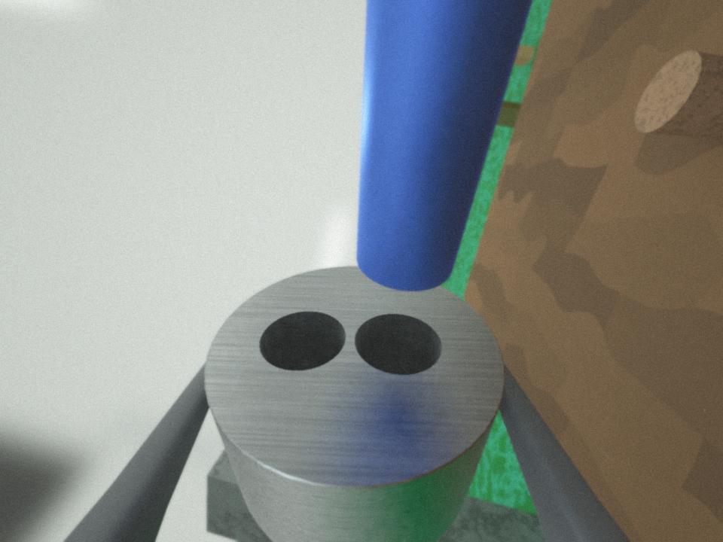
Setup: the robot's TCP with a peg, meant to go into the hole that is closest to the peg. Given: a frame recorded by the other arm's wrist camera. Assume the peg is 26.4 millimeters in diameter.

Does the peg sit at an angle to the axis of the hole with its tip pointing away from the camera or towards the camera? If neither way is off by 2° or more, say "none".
Away
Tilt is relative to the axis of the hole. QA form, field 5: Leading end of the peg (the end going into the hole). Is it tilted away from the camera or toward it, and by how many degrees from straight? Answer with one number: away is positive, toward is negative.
8.3°
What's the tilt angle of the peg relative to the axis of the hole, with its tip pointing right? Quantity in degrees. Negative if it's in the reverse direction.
-3.3
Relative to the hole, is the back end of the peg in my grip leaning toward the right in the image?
Yes
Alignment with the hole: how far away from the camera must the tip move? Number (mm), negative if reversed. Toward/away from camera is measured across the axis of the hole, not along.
-1
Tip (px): (404, 258)
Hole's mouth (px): (397, 340)
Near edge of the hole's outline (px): (394, 374)
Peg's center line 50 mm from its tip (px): (441, 27)
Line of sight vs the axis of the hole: 47.3°
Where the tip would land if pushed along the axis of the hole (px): (396, 337)
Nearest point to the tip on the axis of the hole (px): (404, 261)
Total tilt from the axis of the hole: 8.9°
